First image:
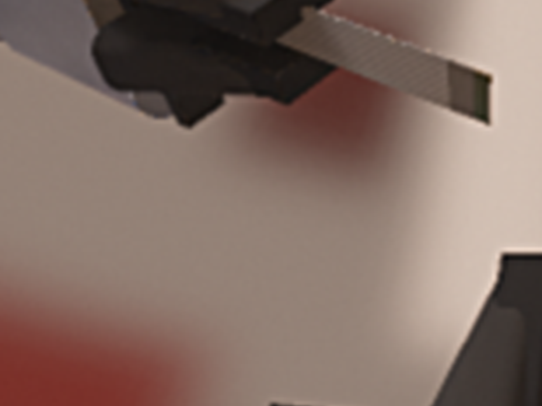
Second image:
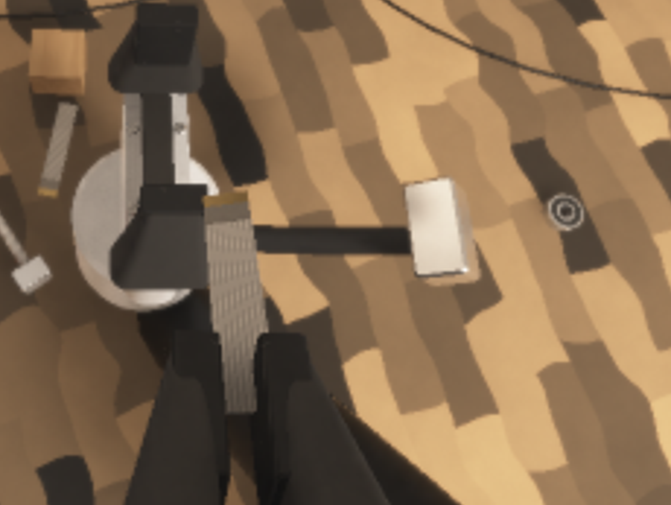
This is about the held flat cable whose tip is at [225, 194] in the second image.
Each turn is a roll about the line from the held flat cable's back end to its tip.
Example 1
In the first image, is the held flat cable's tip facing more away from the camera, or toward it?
toward

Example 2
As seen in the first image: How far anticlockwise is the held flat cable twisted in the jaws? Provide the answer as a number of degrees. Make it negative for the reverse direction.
-13

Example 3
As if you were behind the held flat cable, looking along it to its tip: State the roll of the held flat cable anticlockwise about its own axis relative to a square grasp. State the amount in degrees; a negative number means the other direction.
13

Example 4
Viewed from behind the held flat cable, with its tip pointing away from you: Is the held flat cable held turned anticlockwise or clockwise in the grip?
anticlockwise
